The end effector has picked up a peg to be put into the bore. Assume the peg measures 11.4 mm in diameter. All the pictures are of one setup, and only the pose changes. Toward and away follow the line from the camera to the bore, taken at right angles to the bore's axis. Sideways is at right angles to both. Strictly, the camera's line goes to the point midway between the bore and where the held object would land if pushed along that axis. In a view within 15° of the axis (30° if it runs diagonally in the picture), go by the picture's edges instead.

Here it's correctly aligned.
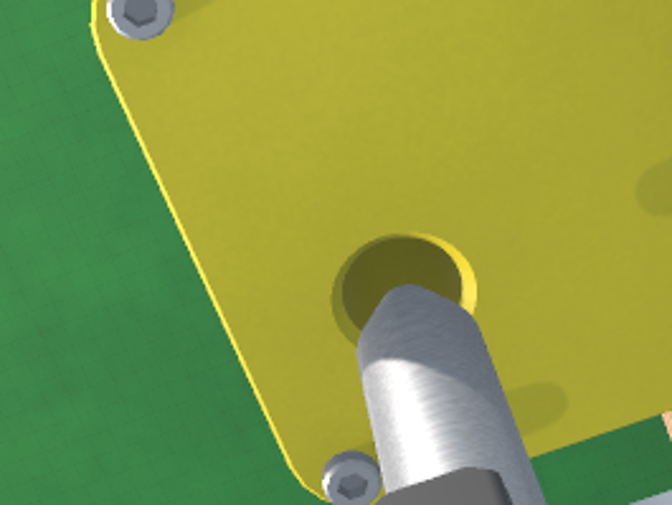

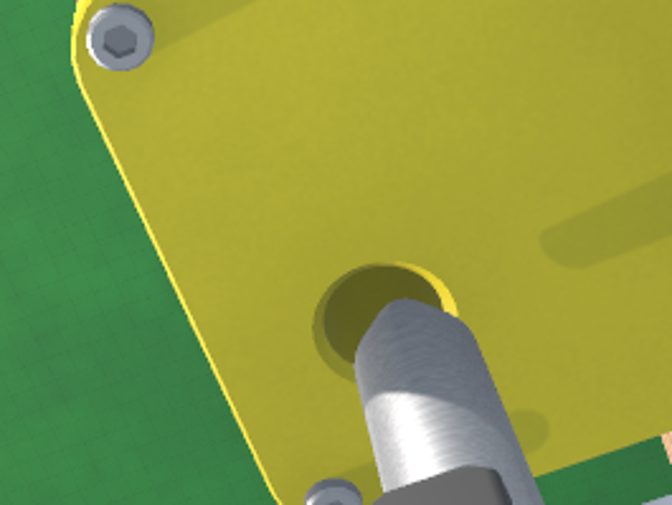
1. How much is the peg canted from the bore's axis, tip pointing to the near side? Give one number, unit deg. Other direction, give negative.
-1.9
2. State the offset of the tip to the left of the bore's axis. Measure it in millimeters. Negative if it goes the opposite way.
-1.8
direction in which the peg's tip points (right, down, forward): [-0.03, -0.30, 0.95]
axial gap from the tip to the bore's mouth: 1.5 mm

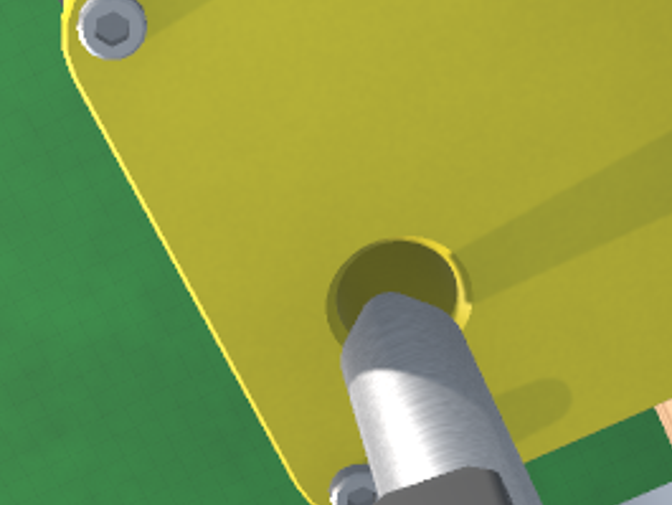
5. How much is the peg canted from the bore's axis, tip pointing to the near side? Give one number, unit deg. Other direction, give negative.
0.0
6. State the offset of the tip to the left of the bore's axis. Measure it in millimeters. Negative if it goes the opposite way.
1.5
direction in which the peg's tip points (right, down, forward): [-0.07, -0.32, 0.95]
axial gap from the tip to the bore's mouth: 0.1 mm

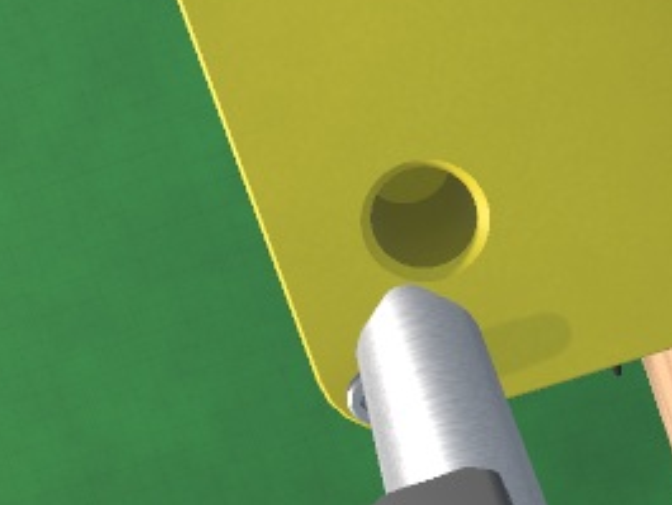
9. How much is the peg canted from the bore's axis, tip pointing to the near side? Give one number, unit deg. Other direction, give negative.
9.5
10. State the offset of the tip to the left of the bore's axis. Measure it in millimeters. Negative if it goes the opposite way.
4.2
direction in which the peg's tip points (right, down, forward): [-0.02, -0.34, 0.94]
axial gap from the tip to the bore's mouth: 20.7 mm

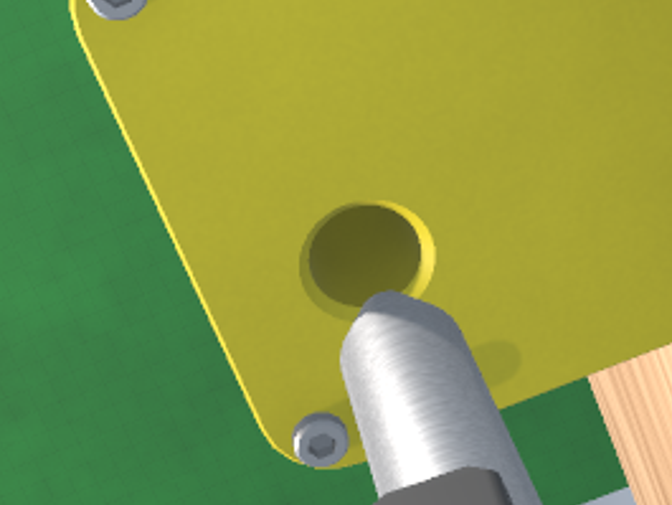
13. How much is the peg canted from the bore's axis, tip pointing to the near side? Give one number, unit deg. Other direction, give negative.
0.1
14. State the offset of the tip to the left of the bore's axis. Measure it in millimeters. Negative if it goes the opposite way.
0.0
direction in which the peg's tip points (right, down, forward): [-0.07, -0.32, 0.95]
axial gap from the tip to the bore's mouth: 10.5 mm

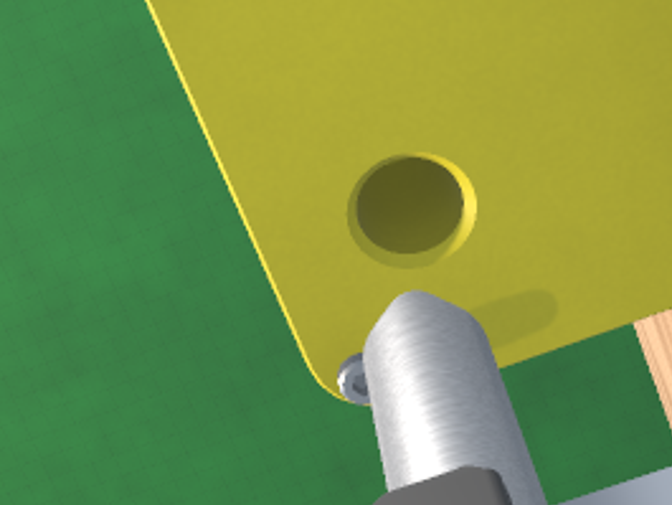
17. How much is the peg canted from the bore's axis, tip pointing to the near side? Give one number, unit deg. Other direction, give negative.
-1.1
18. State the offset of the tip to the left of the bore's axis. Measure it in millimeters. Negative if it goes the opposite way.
2.9
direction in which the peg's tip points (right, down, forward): [0.00, -0.33, 0.95]
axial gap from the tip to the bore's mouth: 19.1 mm

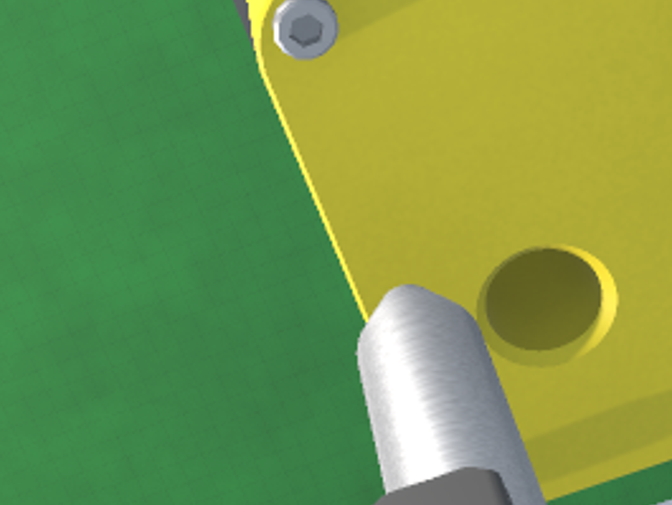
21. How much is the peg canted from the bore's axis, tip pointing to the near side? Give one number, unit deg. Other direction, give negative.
0.0
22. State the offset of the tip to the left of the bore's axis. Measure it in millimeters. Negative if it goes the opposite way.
12.5
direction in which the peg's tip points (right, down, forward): [-0.02, -0.34, 0.94]
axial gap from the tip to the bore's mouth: 5.4 mm

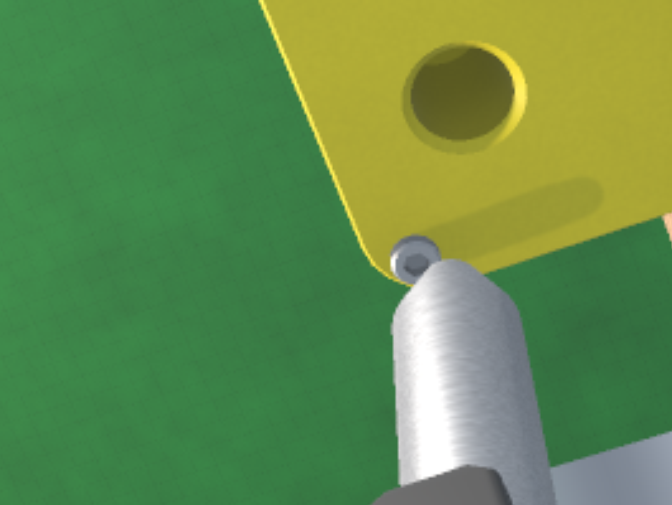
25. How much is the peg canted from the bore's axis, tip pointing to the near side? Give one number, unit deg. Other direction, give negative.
1.4
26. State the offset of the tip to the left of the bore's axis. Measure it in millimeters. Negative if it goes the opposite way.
7.0
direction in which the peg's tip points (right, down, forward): [0.09, -0.41, 0.91]
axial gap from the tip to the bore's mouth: 30.2 mm
